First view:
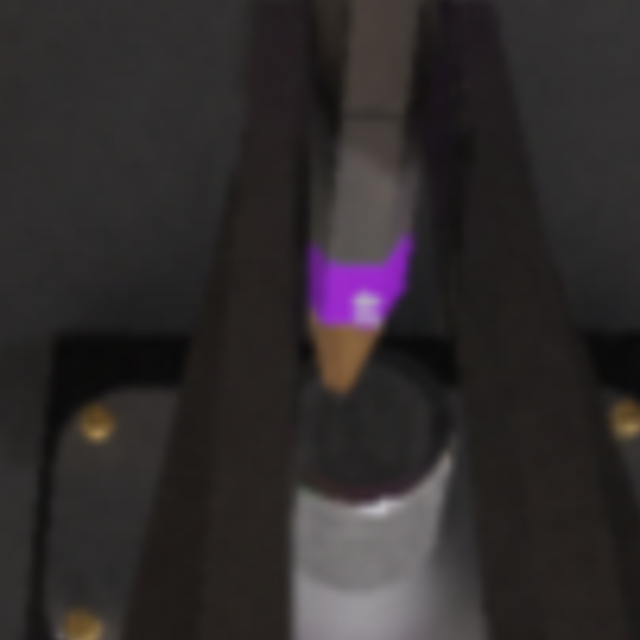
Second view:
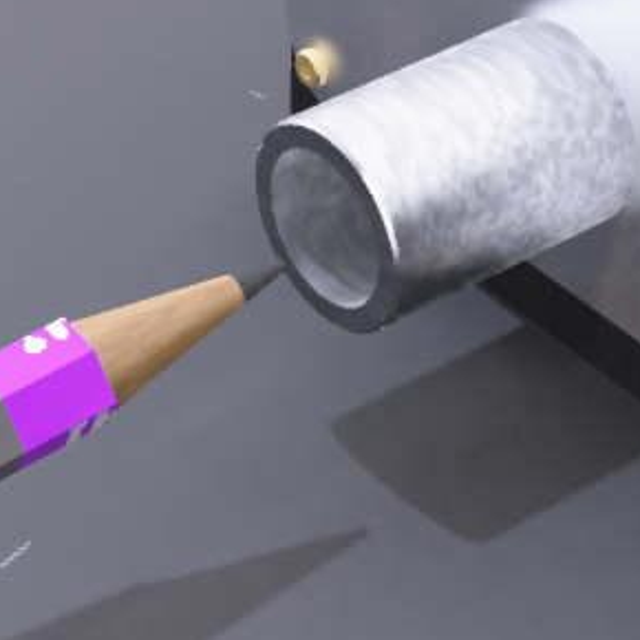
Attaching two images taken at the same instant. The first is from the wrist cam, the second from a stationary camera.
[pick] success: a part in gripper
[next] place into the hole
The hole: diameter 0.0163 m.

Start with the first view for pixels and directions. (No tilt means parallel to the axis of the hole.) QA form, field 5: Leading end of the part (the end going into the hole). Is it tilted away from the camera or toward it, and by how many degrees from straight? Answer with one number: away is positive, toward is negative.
-8°
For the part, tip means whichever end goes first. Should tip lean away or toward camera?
away
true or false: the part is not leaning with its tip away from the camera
true
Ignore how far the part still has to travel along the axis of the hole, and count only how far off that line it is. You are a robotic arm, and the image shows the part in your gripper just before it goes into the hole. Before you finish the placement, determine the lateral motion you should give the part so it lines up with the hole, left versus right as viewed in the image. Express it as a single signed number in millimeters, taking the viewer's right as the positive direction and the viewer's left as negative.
+3.1 mm
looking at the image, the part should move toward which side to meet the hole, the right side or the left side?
the right side
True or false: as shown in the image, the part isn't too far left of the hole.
False
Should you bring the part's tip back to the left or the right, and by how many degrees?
The right, 3°
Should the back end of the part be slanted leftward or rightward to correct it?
It should be slanted leftward.
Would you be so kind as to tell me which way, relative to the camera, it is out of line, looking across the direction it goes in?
Toward the camera
